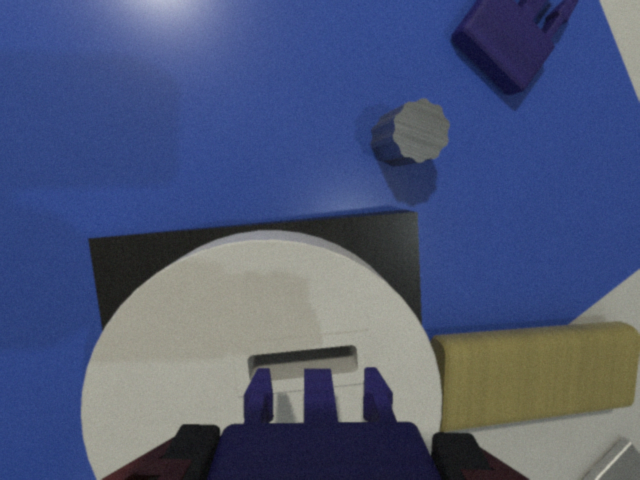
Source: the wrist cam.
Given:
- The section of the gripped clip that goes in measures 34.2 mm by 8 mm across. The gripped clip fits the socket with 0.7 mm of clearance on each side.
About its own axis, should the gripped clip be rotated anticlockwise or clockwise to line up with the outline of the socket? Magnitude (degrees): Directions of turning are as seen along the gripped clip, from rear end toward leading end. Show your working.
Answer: Across its leading end, its midline runs from (256, 382) to (376, 381)
Matched to the socket, that would run from (257, 387) to (376, 376)
So it's rolled about 5° clockwise
Answer: anticlockwise, 5°
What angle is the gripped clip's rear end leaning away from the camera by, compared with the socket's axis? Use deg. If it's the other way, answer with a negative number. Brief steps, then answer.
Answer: Leading end at (317, 382)
20 mm back along its center line: (320, 436)
If it were straight, that would be at (323, 434)
The difference has a component of 1.9 px further from the camera
At about 4.57 px/mm, that's 1.9 / 4.57 = 0.4 mm
Its rear end leans asin(0.4 / 20) = 1° that way, so its leading end points nearer to the camera
Answer: 1
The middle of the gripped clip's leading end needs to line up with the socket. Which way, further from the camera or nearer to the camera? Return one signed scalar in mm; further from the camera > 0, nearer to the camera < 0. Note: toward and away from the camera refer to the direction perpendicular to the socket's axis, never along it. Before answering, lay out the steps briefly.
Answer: Leading end at (317, 382), socket at (303, 363)
Gap along the axis ≈ 25.1 mm
Pushed straight in, it lands at (312, 340)
Its miss has a component of 21.8 px nearer to the camera
Scale that way ≈ 2.93 px/mm
Offset = 21.8 / 2.93 = 7.4 mm
Answer: 7.4
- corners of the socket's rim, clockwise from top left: (246, 355), (356, 344), (358, 371), (249, 383)
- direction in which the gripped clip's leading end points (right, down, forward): [-0.04, -0.15, 0.99]
